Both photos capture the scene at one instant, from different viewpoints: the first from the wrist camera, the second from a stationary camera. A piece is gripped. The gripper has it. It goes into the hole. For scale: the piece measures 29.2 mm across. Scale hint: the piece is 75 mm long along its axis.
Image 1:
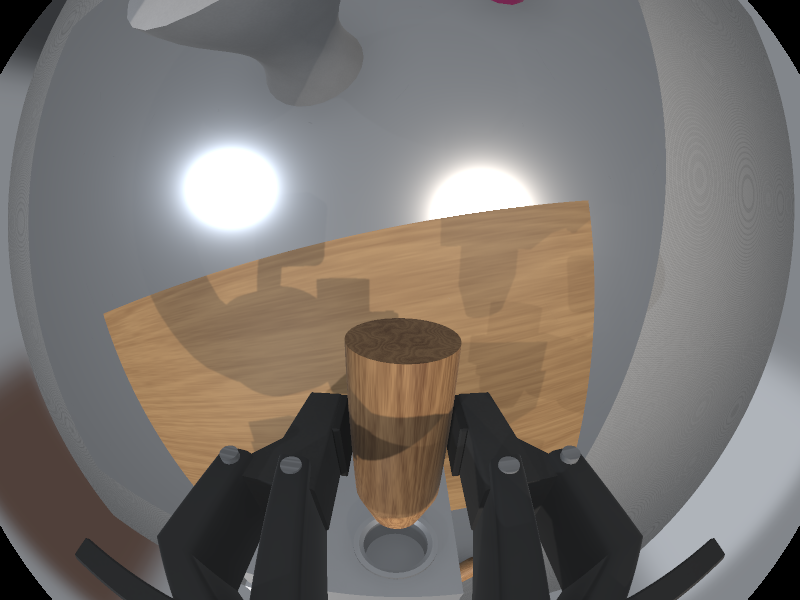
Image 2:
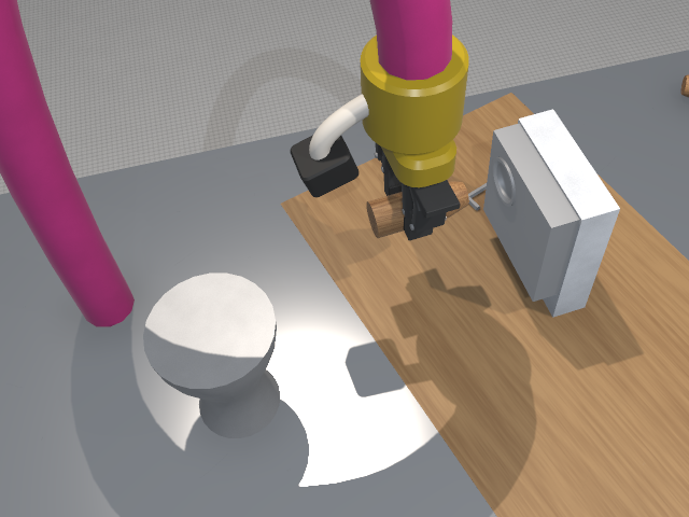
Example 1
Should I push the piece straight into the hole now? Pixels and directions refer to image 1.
Yes. It's lined up and straight, so slide it straight in.
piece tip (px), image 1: [396, 509]
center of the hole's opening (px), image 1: [395, 542]
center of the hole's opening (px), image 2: [502, 182]
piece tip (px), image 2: [464, 193]
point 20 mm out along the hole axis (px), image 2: [478, 189]
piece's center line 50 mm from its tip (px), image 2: [403, 211]
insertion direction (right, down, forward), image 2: [0.95, -0.28, 0.12]
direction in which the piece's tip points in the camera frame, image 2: [0.95, -0.28, 0.12]
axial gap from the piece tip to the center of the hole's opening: 32 mm
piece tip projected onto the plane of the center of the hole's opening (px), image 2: [502, 182]
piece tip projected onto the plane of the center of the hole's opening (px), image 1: [395, 542]
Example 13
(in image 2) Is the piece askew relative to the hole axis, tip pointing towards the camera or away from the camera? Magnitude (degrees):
0°
